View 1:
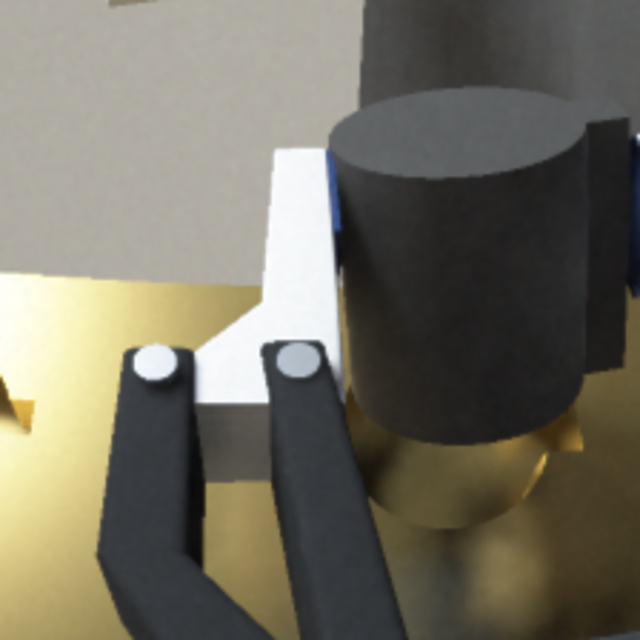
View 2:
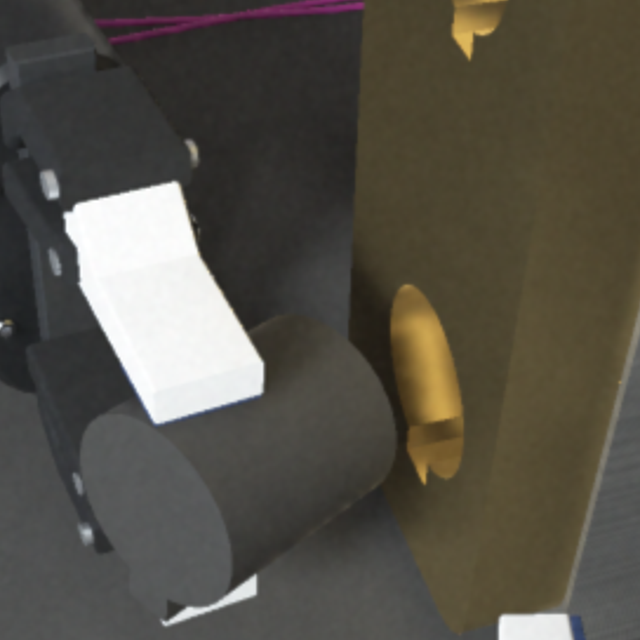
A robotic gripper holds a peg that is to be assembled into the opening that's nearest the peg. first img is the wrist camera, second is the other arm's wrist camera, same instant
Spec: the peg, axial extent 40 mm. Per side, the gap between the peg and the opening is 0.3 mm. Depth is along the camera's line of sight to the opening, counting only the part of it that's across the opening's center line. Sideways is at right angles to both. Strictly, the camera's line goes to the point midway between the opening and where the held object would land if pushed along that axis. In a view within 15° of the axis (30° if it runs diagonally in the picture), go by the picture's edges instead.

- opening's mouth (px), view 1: (444, 429)
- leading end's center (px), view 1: (468, 375)
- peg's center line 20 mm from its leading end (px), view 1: (463, 258)
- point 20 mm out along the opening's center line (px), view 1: (468, 375)
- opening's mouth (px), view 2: (425, 382)
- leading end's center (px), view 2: (319, 405)
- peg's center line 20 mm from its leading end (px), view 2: (240, 456)
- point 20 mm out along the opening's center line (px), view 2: (319, 405)
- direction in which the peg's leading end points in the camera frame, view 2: [0.66, -0.44, 0.61]
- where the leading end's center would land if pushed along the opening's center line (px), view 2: (425, 382)
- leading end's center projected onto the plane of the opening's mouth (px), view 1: (444, 429)
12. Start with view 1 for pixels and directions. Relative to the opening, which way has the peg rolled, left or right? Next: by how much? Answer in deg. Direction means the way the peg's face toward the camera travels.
1° right
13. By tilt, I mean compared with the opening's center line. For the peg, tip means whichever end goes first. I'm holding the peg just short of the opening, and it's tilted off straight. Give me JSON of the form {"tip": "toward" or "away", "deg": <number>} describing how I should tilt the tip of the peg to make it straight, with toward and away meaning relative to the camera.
{"tip": "away", "deg": 24}
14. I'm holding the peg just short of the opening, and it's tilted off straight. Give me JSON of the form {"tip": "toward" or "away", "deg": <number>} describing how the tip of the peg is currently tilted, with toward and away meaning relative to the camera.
{"tip": "toward", "deg": 24}
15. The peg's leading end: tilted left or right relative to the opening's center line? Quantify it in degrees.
20° right
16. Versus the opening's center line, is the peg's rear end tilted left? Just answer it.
yes
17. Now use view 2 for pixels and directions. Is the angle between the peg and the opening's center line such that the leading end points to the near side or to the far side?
far side
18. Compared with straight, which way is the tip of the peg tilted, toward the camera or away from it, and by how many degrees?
Away from the camera, 27°
